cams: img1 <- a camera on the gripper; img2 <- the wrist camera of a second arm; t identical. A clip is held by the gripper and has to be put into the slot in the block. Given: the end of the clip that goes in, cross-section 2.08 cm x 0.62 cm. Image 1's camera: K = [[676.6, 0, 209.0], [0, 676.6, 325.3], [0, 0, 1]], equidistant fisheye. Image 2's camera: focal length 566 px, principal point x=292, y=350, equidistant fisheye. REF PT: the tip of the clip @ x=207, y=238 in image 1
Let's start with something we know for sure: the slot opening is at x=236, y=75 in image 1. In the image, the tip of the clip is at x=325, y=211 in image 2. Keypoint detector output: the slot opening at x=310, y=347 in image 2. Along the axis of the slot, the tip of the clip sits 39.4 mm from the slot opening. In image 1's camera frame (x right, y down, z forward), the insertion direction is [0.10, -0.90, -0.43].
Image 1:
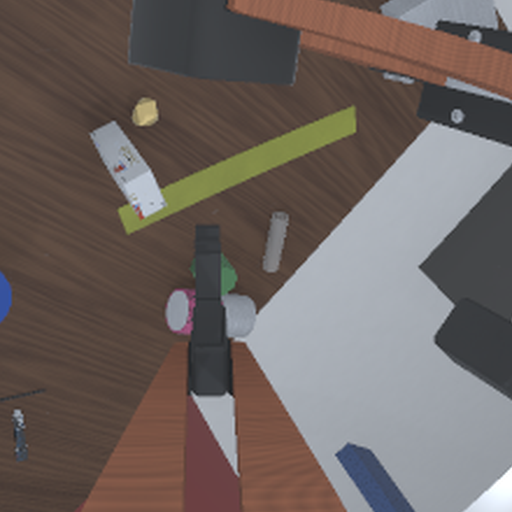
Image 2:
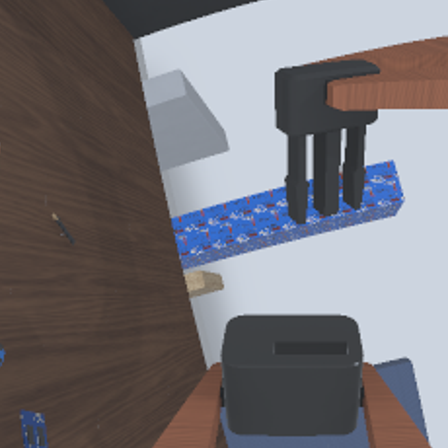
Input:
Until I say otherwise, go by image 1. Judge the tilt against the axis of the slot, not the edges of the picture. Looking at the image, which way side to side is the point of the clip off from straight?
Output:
Left

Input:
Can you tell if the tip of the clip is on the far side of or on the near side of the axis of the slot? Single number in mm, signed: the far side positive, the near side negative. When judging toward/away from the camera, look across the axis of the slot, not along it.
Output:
-5.2

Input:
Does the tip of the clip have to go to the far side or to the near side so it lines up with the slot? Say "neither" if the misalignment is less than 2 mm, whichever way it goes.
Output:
far side

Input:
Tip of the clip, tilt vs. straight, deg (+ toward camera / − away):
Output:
5°

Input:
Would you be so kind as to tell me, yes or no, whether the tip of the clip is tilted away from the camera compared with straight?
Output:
No

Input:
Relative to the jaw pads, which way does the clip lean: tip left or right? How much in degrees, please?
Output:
0°

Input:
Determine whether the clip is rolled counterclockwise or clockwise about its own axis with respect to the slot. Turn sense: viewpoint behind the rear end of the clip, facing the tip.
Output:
counterclockwise

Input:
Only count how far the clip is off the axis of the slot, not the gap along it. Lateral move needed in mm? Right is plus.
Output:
2.5 mm

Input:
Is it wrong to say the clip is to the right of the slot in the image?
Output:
Yes
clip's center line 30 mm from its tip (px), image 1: x=209, y=344
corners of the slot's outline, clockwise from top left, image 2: x=274, y=341, x=347, y=341, x=349, y=354, x=273, y=354
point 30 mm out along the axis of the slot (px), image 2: x=313, y=252
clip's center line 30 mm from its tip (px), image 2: x=327, y=101
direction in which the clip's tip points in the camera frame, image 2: [0.01, 0.73, 0.68]
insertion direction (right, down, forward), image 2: [0.00, 0.82, 0.57]
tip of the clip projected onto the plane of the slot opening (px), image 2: x=321, y=338
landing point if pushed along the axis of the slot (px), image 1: x=225, y=76

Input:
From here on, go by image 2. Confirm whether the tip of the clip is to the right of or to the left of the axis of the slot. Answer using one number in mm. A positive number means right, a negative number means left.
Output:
2.9

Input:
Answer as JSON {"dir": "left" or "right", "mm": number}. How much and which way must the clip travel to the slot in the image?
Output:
{"dir": "left", "mm": 2.9}
